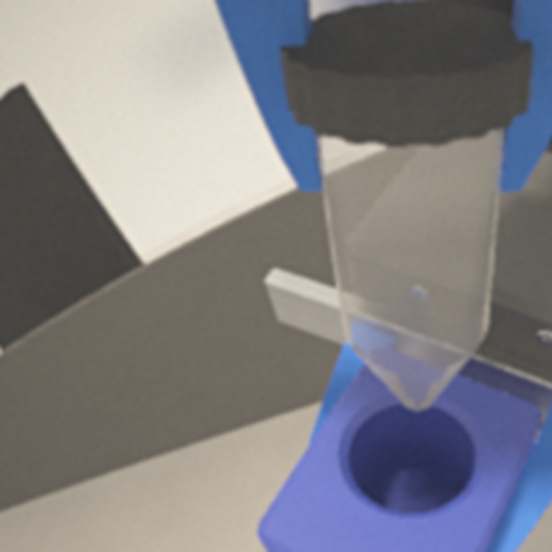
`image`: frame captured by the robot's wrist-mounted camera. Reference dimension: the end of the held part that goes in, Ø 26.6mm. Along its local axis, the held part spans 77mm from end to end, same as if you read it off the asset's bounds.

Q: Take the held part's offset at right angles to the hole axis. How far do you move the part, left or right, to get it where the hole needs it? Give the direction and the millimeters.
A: 1.2 mm left
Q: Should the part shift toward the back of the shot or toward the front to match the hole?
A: Toward the front
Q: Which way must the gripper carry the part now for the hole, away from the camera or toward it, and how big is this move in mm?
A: Toward the camera, 6.0 mm.
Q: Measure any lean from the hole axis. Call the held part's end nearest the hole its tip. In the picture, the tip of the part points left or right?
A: right
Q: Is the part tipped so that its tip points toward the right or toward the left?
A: Its tip points toward the right.
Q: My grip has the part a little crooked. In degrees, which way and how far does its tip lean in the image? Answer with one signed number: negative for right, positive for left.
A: -2°
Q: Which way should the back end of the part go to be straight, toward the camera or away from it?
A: Toward the camera, by 2°.
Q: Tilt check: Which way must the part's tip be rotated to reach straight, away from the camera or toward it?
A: The tip must be rotated 2° away from the camera.
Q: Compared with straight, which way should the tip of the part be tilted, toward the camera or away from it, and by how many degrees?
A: Away from the camera, 2°
